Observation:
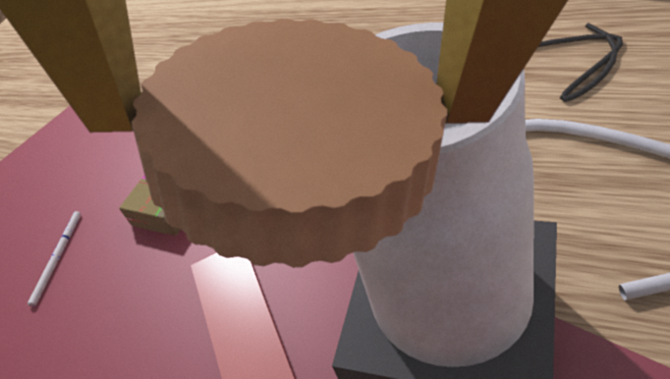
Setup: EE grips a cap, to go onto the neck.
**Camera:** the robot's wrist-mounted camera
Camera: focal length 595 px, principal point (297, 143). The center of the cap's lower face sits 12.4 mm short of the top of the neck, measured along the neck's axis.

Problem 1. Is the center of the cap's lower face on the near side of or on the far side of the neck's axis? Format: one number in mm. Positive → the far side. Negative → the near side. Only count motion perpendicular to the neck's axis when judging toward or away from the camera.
-26.8
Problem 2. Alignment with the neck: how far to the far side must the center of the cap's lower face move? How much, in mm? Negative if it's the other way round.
+26.8
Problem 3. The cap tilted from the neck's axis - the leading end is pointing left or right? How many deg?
Left, 14°
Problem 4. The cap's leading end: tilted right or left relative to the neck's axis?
Left
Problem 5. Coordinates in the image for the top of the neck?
(413, 80)
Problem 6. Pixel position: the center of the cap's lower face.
(290, 150)
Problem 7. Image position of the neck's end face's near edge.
(439, 147)
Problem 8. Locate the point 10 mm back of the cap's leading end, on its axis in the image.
(289, 110)
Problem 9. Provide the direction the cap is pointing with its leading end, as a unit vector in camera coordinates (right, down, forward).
[0.01, 0.75, 0.66]
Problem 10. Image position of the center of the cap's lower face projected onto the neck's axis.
(406, 37)
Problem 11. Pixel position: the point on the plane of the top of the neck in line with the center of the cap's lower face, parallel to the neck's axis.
(306, 192)
